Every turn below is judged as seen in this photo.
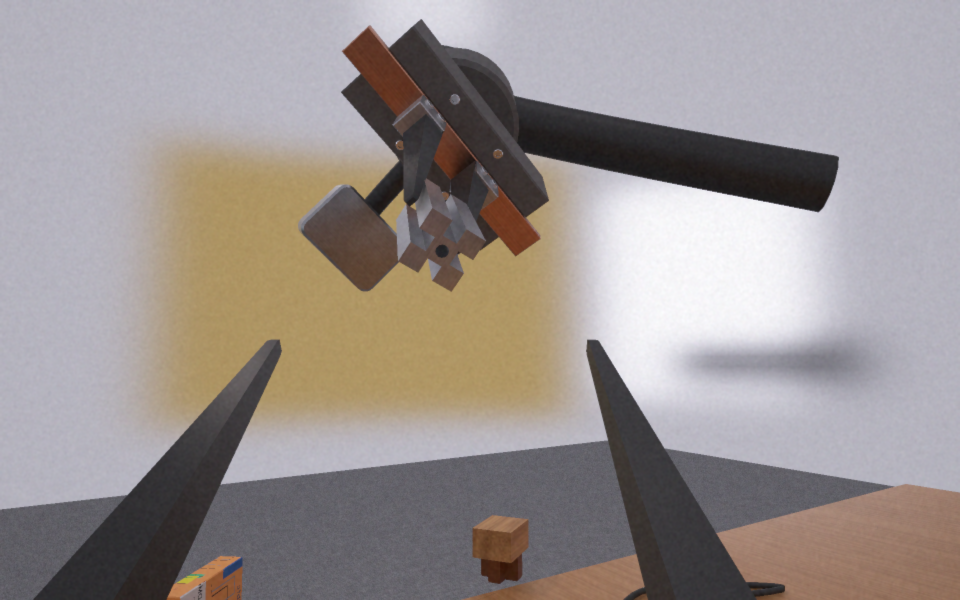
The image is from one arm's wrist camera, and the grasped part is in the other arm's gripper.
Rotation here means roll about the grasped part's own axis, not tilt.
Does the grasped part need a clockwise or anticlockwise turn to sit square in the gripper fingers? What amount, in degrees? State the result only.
17° clockwise
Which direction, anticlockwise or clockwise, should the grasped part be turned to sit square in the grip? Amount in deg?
17° clockwise
